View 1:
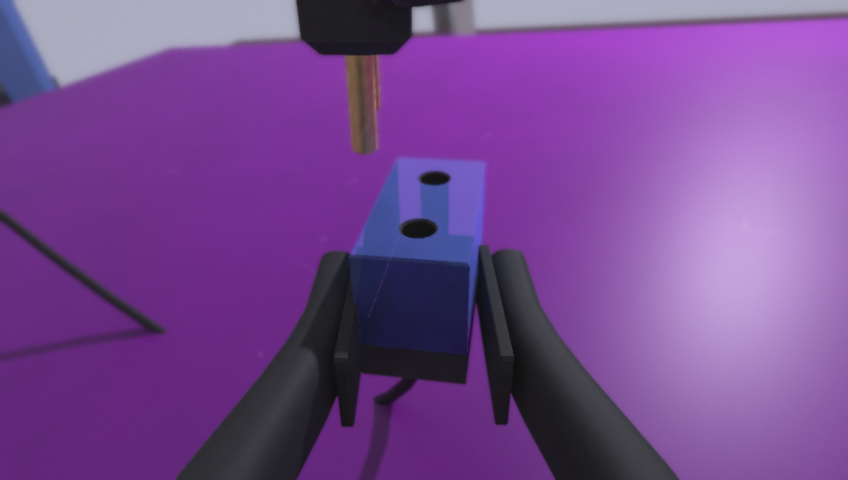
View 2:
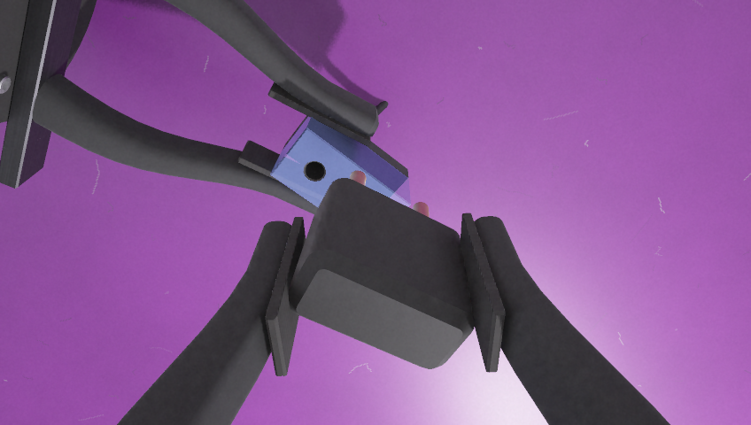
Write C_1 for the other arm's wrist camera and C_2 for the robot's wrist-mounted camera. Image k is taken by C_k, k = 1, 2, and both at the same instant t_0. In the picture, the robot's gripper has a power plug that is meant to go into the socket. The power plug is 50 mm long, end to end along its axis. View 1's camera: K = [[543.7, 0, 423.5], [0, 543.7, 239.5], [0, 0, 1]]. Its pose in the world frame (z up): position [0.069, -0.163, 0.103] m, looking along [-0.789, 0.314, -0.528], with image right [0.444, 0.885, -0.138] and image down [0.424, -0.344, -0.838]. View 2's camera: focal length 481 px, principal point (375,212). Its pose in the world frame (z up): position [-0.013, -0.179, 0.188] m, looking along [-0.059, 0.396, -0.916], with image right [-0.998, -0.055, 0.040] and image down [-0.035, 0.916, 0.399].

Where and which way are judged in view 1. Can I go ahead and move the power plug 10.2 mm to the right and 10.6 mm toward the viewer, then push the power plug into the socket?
No. Turn the power plug 11 degrees clockwise, as seen from its tail end. Then make that move, and slide it straight in.
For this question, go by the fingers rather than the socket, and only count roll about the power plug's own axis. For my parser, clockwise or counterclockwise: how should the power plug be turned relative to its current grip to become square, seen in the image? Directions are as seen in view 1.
counterclockwise
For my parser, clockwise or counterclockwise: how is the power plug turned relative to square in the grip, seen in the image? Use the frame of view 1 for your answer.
clockwise
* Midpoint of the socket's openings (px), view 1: (427,201)
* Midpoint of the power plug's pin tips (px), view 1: (367,128)
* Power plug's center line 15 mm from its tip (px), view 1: (362,45)
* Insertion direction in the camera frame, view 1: [0.02, 0.85, 0.53]
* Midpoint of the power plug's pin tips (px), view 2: (389,192)
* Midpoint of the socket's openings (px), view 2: (341,190)
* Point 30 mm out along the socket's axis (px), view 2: (330,247)
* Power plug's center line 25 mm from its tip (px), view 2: (385,244)
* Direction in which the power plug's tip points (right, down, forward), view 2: [0.06, -0.50, 0.87]
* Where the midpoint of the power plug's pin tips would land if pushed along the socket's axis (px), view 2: (389,176)
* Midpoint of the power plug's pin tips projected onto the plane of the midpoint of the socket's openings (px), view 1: (371,177)
